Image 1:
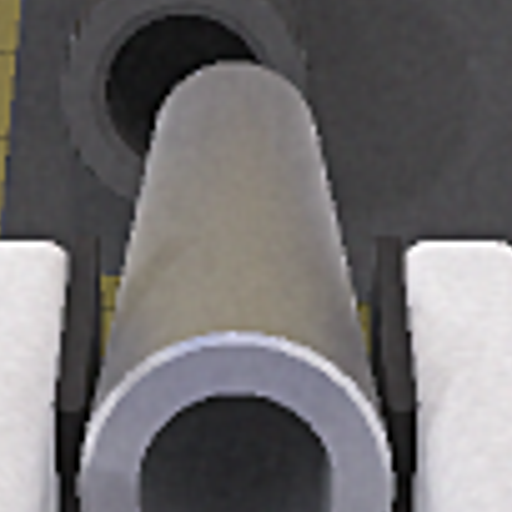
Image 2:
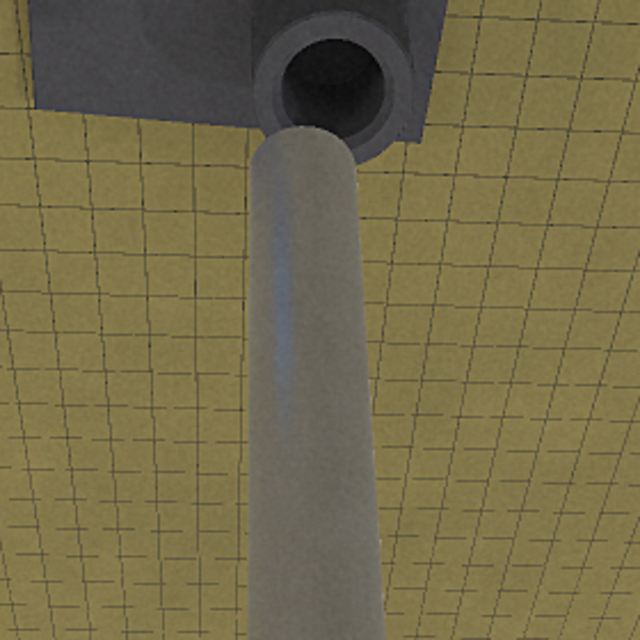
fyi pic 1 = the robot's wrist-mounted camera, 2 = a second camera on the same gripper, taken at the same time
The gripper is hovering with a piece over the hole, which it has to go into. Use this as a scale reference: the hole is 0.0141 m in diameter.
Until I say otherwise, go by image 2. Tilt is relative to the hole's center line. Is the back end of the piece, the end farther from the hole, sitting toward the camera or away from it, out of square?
Away from it
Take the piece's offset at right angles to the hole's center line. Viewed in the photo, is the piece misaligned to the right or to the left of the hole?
Left
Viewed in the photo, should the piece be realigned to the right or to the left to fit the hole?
Right
